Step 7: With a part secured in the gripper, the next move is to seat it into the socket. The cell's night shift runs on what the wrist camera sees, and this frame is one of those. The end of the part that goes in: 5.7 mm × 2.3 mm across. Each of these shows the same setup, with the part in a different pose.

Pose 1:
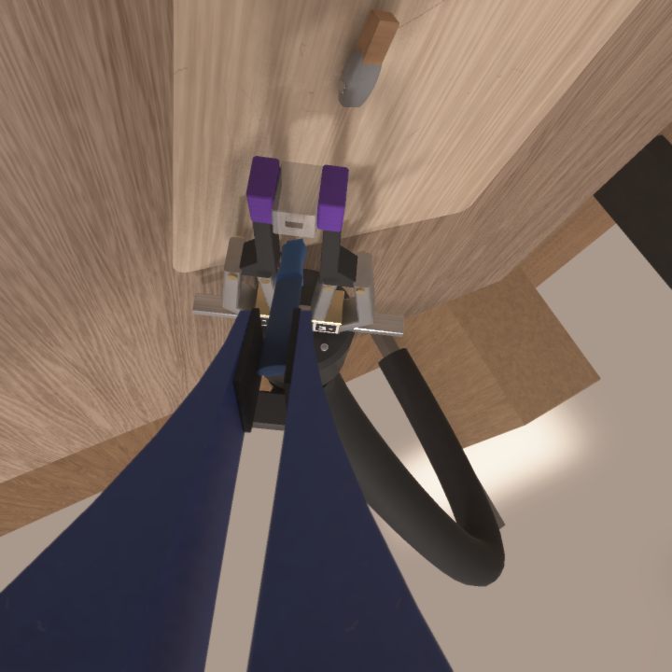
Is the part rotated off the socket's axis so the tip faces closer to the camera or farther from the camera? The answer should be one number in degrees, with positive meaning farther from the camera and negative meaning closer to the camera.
23
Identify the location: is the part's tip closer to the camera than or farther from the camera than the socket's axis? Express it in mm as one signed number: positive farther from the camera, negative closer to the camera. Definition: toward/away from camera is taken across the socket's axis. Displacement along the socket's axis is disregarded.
0.3
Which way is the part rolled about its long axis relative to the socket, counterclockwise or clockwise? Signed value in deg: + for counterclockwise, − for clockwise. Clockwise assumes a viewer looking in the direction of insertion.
17
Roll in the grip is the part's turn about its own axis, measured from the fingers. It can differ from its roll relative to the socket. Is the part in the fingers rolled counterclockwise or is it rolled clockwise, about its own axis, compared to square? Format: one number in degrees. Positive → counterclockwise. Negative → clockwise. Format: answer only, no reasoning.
11
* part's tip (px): (295, 242)
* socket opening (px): (293, 225)
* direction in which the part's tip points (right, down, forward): [0.00, -0.62, 0.78]
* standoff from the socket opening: 7.2 mm

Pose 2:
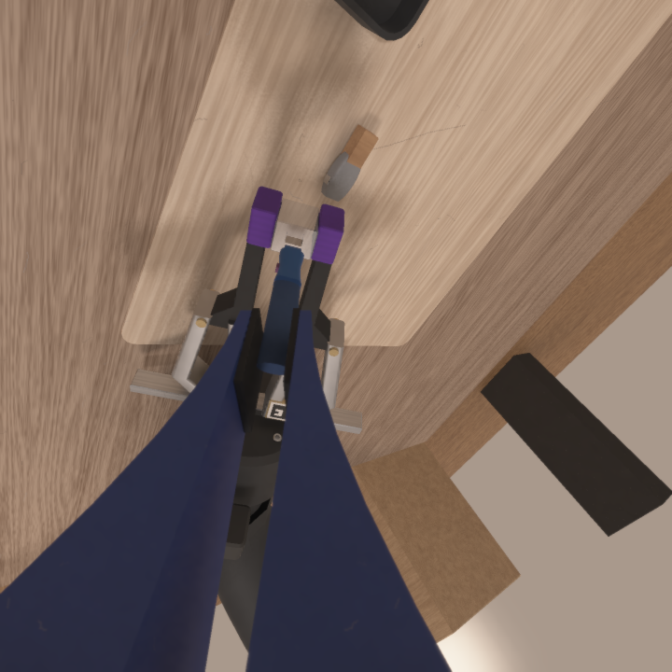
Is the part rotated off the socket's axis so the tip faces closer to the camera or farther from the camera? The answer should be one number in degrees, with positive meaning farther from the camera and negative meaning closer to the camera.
0
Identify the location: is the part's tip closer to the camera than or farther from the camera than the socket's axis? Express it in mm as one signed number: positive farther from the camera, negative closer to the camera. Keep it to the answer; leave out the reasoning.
0.0
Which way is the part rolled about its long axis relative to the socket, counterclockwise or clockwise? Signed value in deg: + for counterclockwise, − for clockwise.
0
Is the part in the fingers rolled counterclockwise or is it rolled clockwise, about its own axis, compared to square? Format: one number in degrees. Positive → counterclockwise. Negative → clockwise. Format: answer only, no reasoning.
-16
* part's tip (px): (292, 249)
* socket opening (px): (293, 241)
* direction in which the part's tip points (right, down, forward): [-0.02, -0.58, 0.81]
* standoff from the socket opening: 7.1 mm

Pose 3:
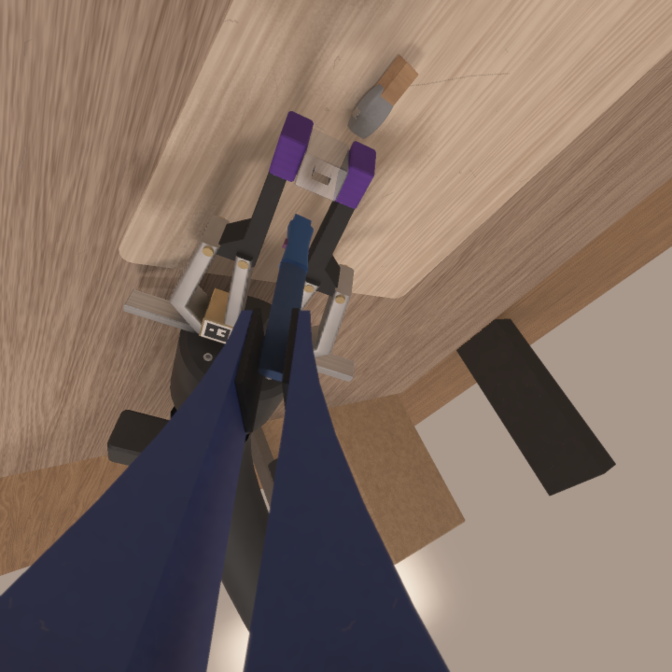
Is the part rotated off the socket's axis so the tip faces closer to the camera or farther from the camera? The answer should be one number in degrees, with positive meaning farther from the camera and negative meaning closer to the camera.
-4
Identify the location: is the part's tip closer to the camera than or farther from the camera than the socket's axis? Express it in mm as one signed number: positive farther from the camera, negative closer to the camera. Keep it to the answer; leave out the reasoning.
9.3
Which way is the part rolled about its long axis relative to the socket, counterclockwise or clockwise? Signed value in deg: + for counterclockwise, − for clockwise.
-4
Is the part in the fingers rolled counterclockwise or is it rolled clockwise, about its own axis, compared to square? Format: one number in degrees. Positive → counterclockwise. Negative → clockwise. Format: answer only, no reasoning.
-27
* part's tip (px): (302, 219)
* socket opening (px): (321, 178)
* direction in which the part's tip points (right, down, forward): [0.05, -0.74, 0.67]
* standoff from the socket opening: 12.3 mm
